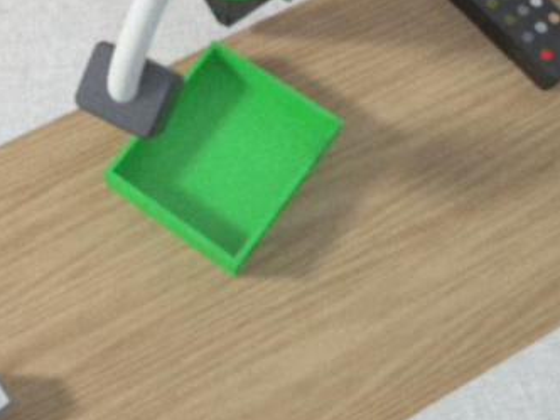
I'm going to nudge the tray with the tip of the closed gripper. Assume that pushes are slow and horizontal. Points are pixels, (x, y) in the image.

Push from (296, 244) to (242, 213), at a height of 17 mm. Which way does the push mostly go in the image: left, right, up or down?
left

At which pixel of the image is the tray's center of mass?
(222, 157)

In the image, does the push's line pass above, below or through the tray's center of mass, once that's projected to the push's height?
Below it

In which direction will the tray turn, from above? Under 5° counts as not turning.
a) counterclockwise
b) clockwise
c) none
b
